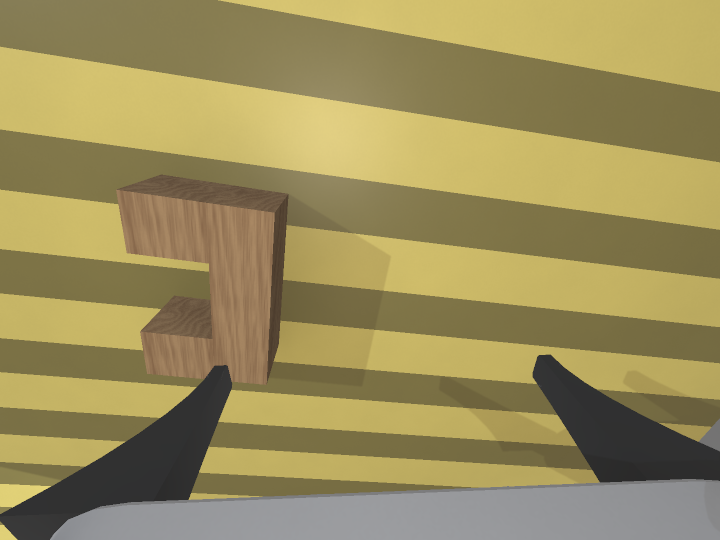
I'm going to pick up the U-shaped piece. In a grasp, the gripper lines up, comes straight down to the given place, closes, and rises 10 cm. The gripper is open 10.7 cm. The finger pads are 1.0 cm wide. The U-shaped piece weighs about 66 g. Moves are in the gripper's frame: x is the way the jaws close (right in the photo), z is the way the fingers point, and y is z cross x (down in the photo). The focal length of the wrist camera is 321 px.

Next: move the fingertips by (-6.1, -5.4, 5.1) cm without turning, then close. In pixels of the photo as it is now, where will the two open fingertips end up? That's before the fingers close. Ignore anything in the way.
(96, 188) and (357, 183)

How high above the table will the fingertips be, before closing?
1.1 cm

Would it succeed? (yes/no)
no

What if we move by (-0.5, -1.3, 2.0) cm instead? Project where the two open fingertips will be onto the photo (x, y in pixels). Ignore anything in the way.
(227, 312) and (503, 304)

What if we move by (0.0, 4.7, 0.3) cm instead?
(255, 454) and (507, 444)

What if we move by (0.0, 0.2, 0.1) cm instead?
(232, 377) and (532, 367)

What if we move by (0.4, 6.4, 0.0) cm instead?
(267, 485) and (510, 475)
